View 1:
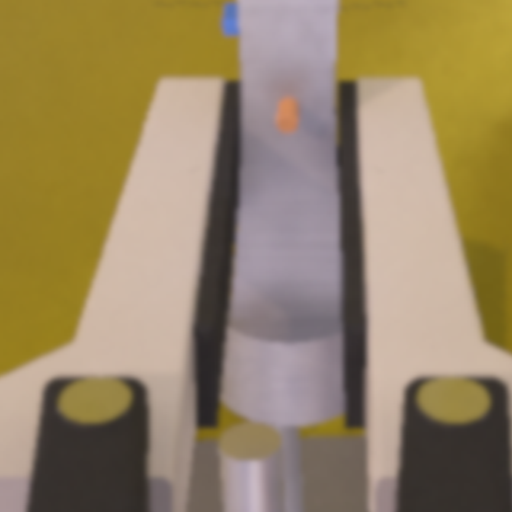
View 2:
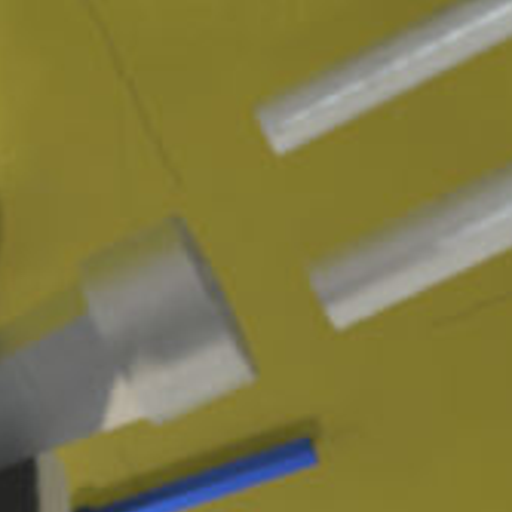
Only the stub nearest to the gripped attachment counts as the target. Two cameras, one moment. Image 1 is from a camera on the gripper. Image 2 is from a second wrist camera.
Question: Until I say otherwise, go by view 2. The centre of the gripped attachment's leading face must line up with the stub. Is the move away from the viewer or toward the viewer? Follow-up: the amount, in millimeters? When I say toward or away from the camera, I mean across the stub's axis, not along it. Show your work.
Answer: View 2: leading end at (218, 294), stub at (321, 296)
View 1: leading end at (291, 376), stub at (250, 441)
Let g be the gap along the axis, d the offset away from view 2's camera, and s the offset downward in view 2
s ≈ -4.1 mm
In view 2 it looks 7.7 mm out along the axis: 1.0 g - 0.08 d = 7.7
In view 1 it looks 5.9 mm out along the axis: 0.81 g + 0.55 d - 0.22 s = 5.9
Solving: g = 7.5 mm, d = -2.0 mm
Answer: 2.0 mm away

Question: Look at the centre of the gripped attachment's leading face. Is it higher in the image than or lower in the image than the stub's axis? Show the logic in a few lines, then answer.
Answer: Leading end at (218, 294), stub at (321, 296)
Gap along the axis ≈ 7.5 mm
Pushed straight on, it lands at (297, 255)
Its miss has a component of 47.8 px toward the top of the picture
Scale that way ≈ 11.8 px/mm
Offset = 47.8 / 11.8 = 4.1 mm
Answer: Higher

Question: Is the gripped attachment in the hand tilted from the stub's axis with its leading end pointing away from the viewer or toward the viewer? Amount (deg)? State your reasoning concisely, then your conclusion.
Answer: Leading end at (218, 294)
10 mm back along its center line: (115, 344)
If it were straight, that would be at (117, 344)
The difference has a component of 1.5 px toward the viewer
At about 2.34 px/mm, that's 1.5 / 2.34 = 0.6 mm
Its rear end leans asin(0.6 / 10) = 3° that way, so its leading end points away from the viewer
Answer: 3° away

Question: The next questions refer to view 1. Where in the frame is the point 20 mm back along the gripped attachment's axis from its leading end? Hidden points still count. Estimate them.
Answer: (289, 202)

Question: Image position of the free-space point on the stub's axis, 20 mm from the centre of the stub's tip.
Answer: (240, 268)

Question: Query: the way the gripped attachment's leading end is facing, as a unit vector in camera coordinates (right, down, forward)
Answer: [0.00, 0.93, 0.36]

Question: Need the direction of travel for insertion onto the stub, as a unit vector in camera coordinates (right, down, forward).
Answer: [0.04, 0.95, 0.31]

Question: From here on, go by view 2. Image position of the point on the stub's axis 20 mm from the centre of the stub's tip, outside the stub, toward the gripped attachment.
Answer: (117, 396)

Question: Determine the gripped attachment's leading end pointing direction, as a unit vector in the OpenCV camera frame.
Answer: [0.88, -0.45, -0.17]

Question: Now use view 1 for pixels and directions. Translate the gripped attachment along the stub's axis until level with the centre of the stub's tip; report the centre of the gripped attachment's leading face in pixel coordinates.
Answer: (294, 439)

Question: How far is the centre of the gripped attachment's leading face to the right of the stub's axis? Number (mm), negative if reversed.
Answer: 4.5

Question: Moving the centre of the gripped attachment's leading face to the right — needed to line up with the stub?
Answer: No
